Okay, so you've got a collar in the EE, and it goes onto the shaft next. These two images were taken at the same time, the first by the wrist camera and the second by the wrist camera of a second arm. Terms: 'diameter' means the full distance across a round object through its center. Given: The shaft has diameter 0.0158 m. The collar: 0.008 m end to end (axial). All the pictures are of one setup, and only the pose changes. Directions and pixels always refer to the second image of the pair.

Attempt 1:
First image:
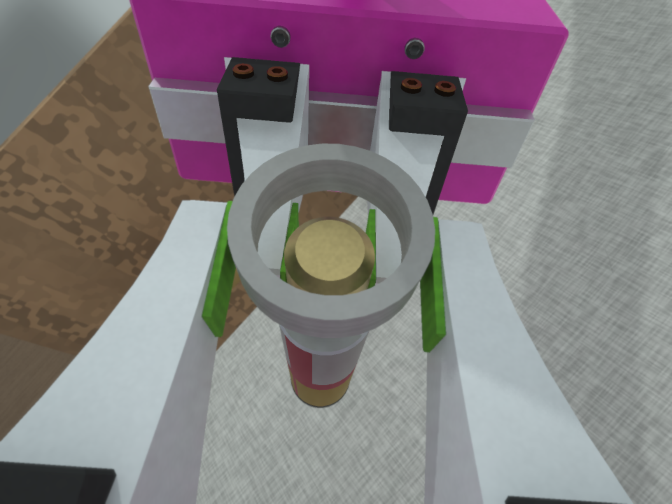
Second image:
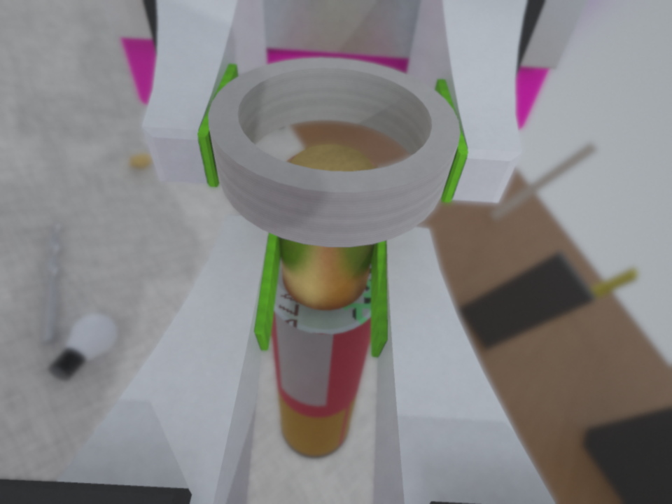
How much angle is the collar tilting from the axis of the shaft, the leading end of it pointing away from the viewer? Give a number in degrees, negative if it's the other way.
0

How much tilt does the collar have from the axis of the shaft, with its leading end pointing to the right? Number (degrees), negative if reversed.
0

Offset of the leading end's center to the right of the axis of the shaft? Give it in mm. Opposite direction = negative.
0.0

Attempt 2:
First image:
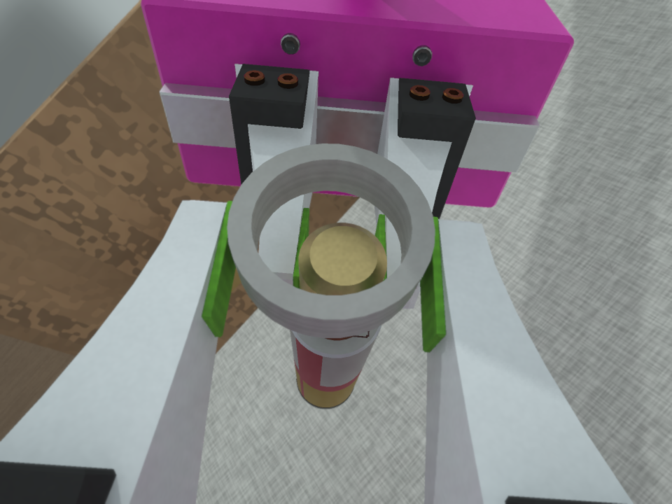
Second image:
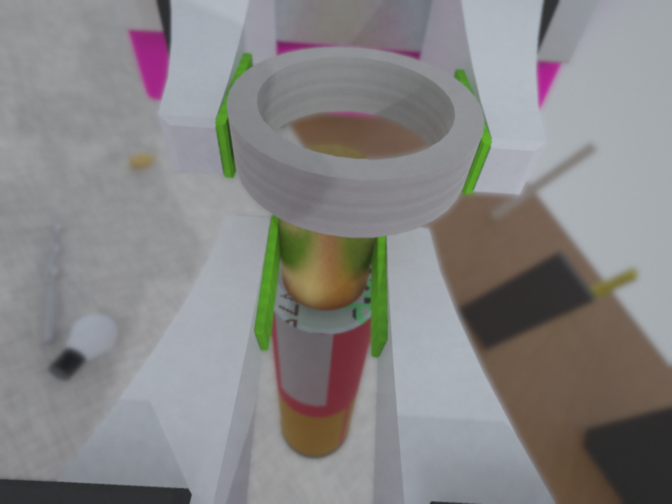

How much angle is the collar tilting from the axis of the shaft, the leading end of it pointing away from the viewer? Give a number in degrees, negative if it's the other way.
0

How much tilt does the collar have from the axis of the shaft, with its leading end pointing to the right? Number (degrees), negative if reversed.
0

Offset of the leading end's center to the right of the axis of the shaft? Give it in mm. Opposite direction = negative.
2.5

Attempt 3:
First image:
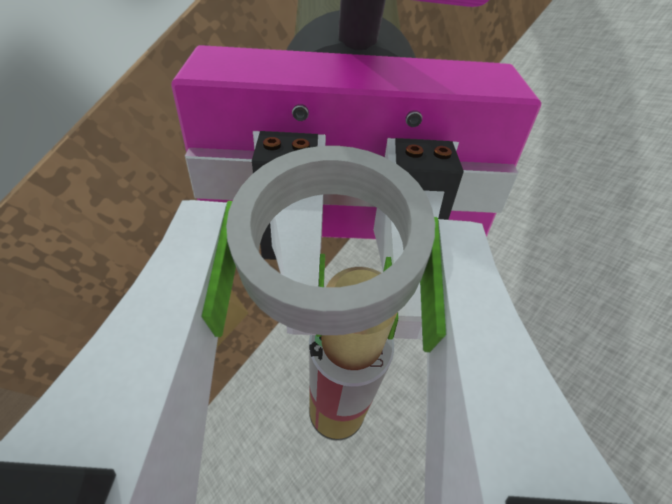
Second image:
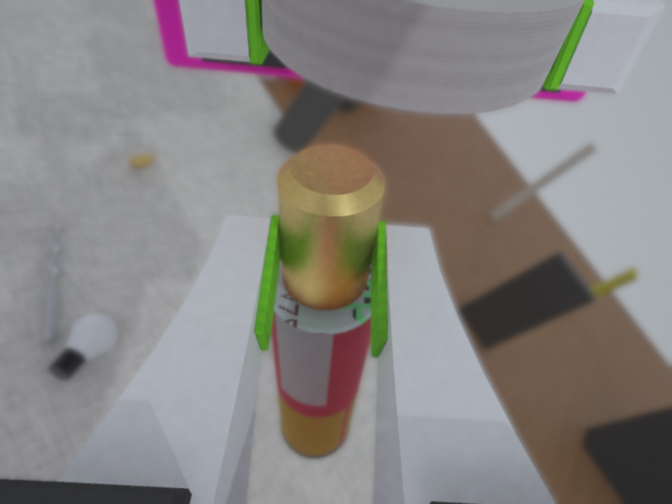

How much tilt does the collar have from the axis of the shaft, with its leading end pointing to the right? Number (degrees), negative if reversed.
-3

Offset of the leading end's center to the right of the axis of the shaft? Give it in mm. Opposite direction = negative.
7.0

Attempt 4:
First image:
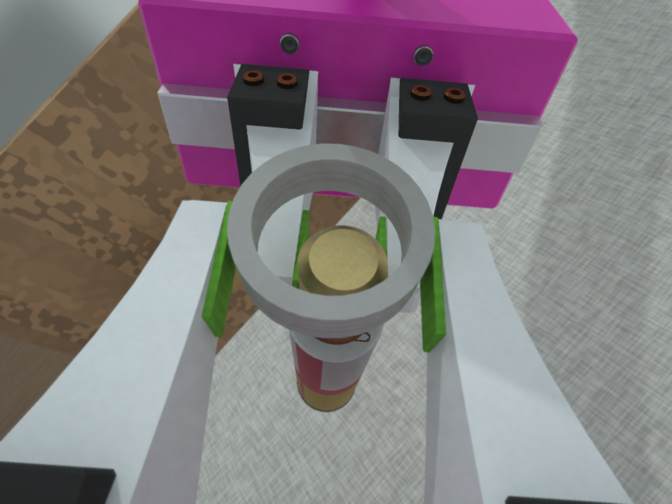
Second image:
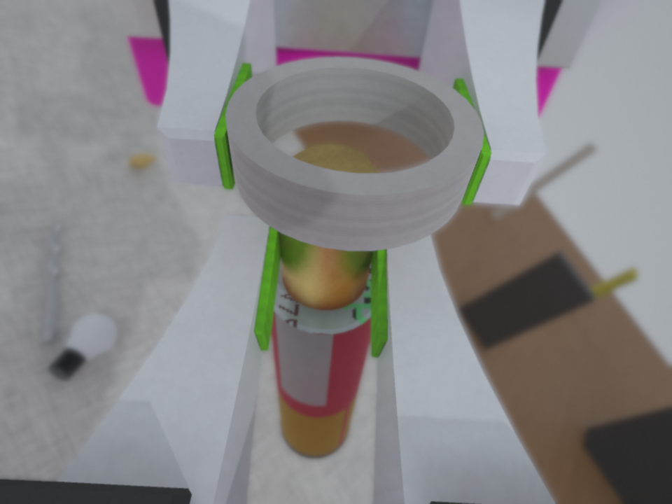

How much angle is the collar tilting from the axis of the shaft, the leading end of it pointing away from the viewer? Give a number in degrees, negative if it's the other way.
0

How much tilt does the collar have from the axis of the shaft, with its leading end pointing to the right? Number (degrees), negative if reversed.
0

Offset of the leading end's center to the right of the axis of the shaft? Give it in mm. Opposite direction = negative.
2.5

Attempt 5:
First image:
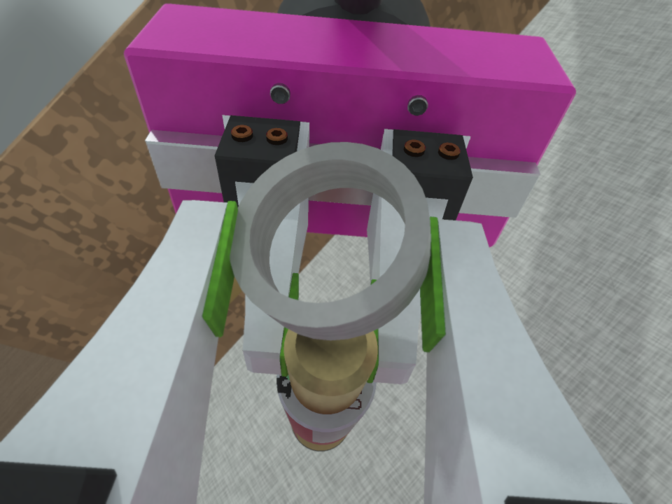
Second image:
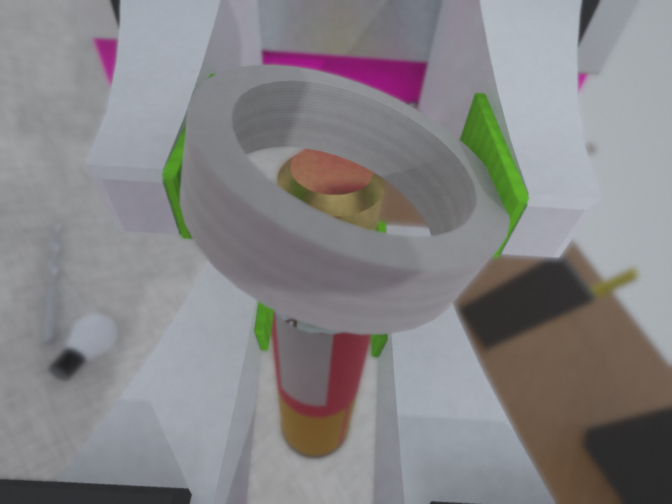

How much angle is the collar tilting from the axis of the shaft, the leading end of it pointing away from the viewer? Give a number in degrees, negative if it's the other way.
-5

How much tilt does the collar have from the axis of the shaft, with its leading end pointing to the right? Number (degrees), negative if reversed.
-15

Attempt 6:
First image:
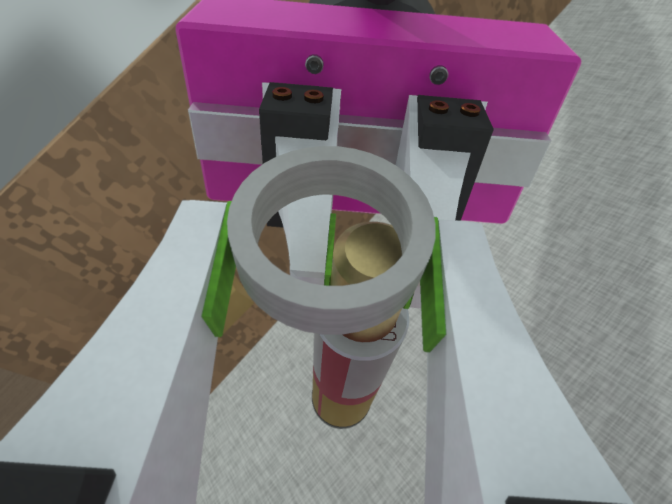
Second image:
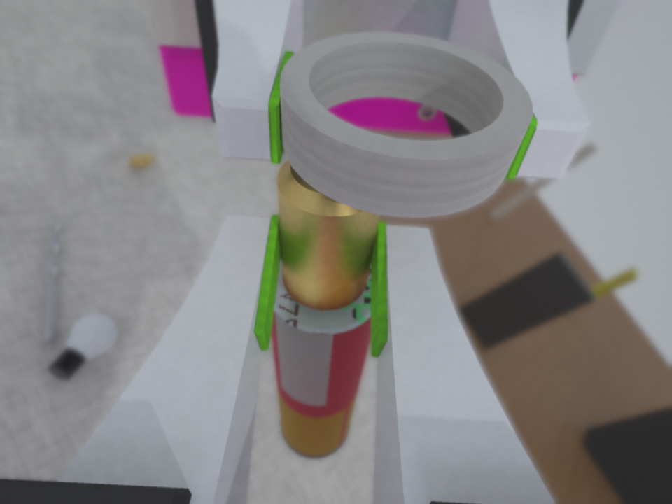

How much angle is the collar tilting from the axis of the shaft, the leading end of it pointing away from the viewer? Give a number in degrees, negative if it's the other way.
1

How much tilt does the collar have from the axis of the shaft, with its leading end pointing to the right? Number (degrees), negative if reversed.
0

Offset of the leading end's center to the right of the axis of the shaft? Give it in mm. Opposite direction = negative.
8.2
